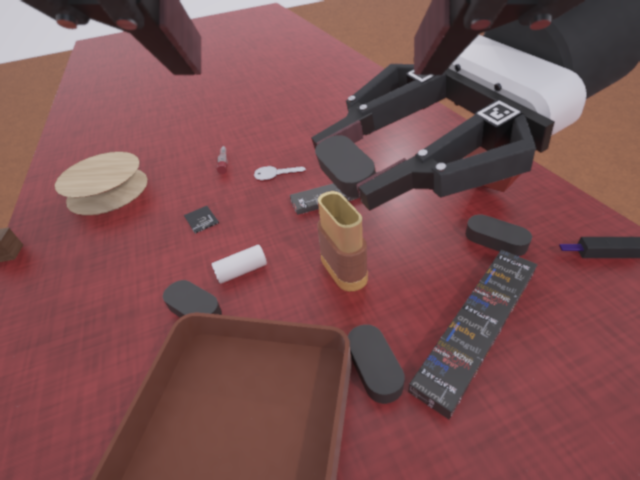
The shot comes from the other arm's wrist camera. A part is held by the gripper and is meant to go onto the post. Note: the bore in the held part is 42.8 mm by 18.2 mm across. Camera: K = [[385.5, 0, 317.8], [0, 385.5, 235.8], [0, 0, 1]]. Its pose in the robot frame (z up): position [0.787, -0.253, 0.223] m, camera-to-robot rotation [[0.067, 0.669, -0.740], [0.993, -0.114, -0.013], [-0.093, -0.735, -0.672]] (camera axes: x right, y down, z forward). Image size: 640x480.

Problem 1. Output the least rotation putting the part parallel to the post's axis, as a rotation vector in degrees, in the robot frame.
[-10, -7, 0]

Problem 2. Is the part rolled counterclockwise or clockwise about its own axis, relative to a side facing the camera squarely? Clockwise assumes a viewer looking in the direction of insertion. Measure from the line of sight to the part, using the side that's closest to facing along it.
Counterclockwise

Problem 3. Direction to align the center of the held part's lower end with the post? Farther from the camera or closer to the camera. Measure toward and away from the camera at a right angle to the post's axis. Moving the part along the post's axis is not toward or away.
Farther

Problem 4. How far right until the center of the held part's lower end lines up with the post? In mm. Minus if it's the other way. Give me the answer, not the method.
-6.6

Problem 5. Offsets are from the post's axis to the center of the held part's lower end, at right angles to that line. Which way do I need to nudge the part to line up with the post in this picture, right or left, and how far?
Left, 6.6 mm

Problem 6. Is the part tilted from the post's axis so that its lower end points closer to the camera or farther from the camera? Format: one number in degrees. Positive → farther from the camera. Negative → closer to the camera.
8

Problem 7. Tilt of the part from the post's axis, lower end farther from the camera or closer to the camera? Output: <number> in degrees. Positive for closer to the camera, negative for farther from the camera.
-8

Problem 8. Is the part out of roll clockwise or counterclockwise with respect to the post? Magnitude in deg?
0°

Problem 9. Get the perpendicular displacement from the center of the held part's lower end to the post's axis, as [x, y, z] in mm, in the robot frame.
[-6.0, -6.2, 0.0]

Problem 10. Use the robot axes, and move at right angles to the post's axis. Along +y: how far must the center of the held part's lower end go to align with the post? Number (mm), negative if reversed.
-6.2

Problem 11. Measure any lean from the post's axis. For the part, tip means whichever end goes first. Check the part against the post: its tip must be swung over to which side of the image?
Left

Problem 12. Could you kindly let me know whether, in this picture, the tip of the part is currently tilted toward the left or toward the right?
The tip is tilted toward the right.

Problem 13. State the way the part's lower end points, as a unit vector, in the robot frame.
[-0.13, 0.17, -0.98]
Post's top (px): (339, 208)
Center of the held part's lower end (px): (347, 172)
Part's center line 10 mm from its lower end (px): (344, 160)
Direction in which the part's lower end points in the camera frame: [0.25, 0.61, 0.75]
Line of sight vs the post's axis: 52°
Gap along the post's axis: 31.6 mm
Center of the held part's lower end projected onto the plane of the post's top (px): (349, 213)
